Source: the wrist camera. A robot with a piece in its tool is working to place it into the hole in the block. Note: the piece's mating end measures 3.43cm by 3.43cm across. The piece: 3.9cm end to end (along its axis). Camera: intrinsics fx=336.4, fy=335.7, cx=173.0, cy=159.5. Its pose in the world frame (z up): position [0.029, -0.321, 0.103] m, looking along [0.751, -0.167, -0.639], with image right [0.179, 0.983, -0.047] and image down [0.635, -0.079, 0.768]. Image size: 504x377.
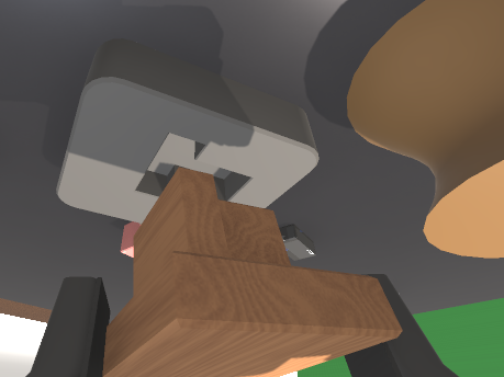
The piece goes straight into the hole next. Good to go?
No. Swing the piece's back end 7° left, pivoting on its leading end. Move the piece 4.1 mm left and 23.8 mm farther from the camera. Then push it straight in.
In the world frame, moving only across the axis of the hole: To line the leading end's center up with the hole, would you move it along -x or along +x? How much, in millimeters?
+x, 23.2 mm
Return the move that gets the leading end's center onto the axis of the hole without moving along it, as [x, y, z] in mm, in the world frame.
[23.2, -6.8, 0.0]
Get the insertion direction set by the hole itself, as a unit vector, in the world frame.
[0.00, 0.00, -1.00]
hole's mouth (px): (195, 179)
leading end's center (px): (208, 212)
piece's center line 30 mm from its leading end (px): (226, 321)
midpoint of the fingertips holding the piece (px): (223, 294)
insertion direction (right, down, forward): [0.05, -0.77, 0.64]
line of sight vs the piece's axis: 58°
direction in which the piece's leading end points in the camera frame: [-0.08, -0.75, 0.66]
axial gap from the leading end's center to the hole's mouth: 29.7 mm
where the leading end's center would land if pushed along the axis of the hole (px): (206, 138)
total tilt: 7°
